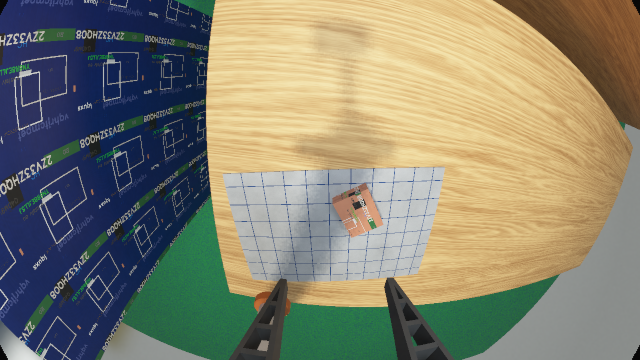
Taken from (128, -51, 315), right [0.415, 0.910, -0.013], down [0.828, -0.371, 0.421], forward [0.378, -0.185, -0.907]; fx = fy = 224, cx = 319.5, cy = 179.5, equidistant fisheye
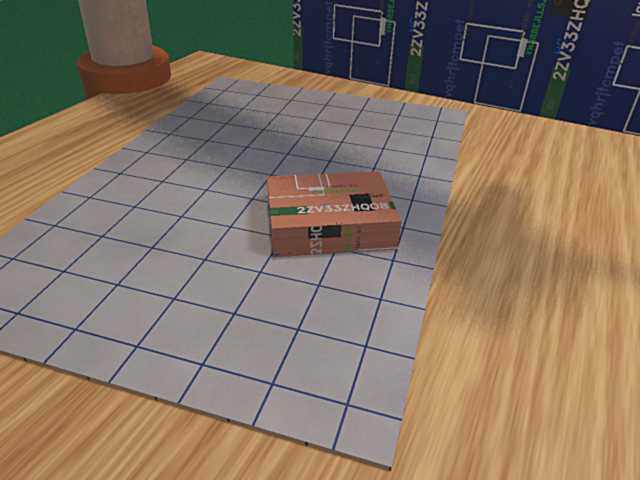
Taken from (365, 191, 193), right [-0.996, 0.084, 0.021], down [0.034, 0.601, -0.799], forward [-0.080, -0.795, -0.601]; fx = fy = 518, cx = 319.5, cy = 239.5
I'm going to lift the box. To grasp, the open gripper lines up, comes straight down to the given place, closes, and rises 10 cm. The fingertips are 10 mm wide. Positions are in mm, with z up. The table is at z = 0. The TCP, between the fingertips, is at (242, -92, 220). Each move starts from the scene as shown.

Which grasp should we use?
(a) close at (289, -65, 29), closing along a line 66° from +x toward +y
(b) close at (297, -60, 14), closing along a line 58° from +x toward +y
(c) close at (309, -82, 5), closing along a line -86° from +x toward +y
(c)

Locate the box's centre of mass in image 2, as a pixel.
(329, 211)

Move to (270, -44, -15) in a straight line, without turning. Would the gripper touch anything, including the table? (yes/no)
yes
